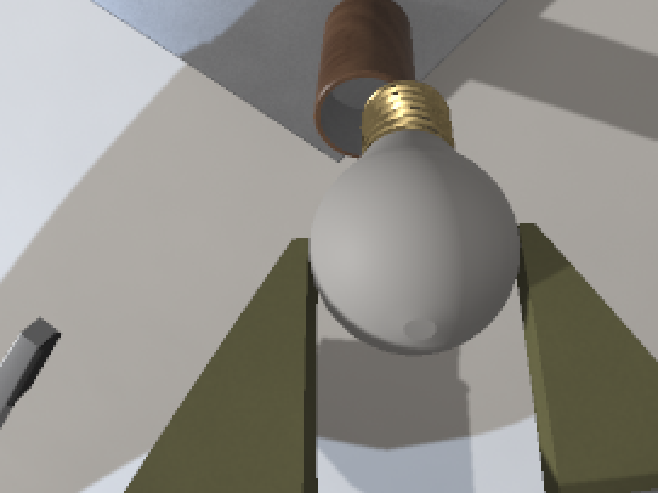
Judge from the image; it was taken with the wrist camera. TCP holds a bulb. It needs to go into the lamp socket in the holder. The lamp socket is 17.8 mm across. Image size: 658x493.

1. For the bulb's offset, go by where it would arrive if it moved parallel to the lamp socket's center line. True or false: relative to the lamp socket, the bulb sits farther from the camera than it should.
False
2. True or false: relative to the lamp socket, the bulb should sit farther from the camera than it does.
True
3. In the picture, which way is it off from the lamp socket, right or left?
right
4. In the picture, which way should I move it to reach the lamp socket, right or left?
left
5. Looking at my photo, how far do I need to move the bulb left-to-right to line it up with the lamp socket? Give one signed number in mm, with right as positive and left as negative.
-7.6 mm
